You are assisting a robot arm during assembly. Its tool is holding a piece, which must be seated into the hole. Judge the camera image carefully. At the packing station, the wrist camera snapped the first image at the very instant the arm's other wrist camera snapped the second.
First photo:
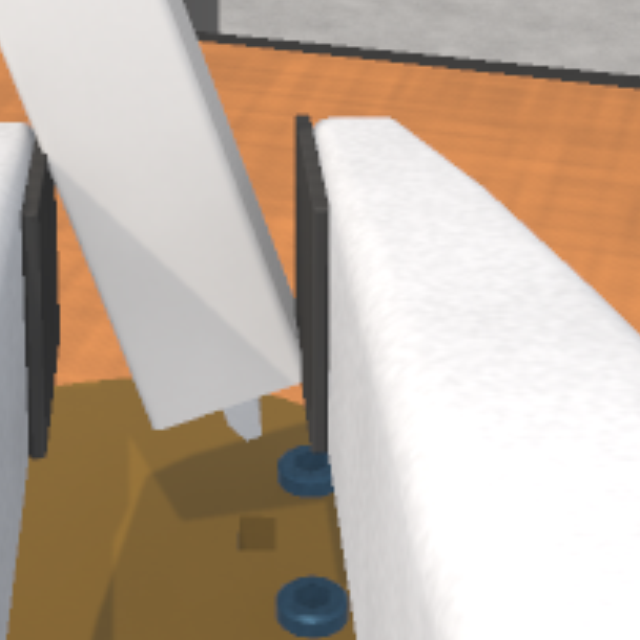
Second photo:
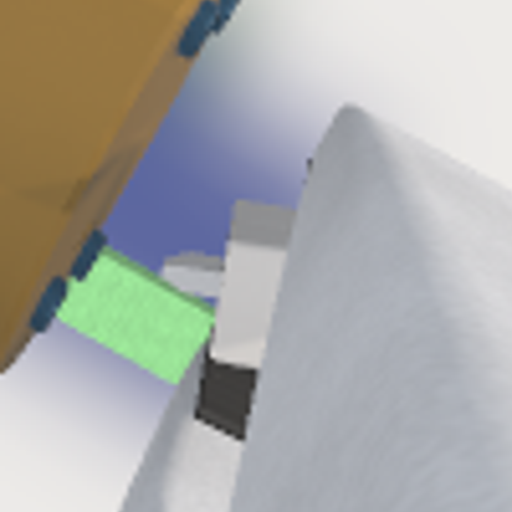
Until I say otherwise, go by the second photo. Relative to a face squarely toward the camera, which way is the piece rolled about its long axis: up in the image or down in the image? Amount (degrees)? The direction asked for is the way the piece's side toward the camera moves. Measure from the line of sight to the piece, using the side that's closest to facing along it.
Can't tell exactly from this view: probably between 13° down and 69° down. A closer look or another angle would help.
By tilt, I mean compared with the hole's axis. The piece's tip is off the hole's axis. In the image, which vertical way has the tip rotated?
Down
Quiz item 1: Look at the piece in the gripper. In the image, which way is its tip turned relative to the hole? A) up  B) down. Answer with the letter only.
B
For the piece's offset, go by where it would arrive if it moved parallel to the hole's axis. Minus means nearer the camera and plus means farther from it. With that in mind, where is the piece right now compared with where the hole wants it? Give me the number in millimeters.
+2 mm
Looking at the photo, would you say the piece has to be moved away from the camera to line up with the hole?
No
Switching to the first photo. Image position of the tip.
(253, 433)
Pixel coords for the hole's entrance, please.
(257, 533)
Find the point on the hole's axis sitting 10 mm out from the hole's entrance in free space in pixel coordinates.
(256, 419)
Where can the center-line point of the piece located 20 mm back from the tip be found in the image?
(161, 195)
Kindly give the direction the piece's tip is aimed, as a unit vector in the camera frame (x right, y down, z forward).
[0.33, 0.91, 0.24]
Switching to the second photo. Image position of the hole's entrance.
(85, 234)
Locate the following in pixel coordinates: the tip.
(162, 267)
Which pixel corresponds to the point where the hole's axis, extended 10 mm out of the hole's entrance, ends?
(182, 289)
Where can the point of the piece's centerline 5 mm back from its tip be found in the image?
(217, 277)
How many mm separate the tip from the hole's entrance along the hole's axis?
8 mm
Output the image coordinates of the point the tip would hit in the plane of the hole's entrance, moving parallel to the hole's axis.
(90, 226)
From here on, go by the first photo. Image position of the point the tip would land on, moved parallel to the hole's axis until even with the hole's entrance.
(254, 517)
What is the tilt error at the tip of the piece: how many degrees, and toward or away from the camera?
6° toward the camera
